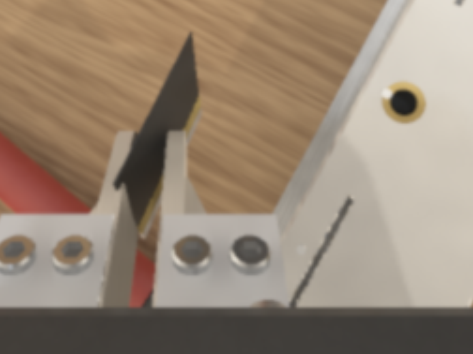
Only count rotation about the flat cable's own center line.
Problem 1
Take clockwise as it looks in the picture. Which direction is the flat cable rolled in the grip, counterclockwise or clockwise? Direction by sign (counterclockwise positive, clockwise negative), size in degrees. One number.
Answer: -23.2
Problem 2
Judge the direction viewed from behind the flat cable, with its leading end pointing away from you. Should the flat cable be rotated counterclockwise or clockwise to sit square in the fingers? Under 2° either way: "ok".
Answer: Counterclockwise
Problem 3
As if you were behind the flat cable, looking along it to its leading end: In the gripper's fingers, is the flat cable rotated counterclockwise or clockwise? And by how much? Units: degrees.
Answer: 23.2° clockwise
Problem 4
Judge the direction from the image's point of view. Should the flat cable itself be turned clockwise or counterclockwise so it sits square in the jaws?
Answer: Counterclockwise
